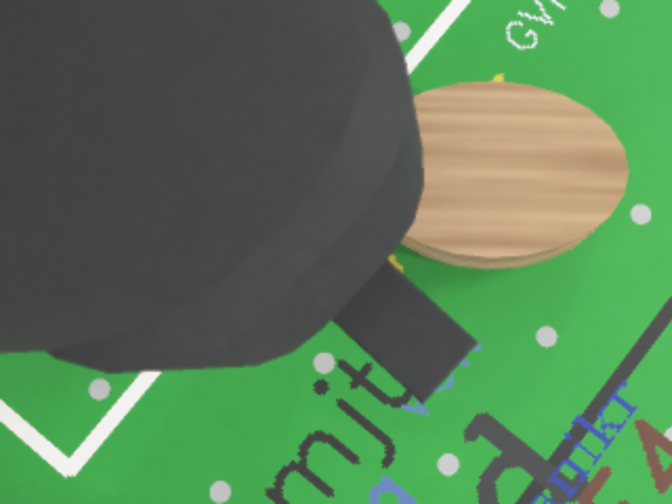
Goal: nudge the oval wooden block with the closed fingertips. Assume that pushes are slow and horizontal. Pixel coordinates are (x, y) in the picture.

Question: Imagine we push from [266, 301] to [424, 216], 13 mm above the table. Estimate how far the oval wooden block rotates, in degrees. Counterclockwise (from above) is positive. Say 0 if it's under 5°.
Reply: 0

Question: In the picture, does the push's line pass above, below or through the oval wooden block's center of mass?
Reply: Through it

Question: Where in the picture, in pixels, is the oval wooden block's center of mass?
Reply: [490, 179]

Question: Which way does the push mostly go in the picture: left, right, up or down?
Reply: right
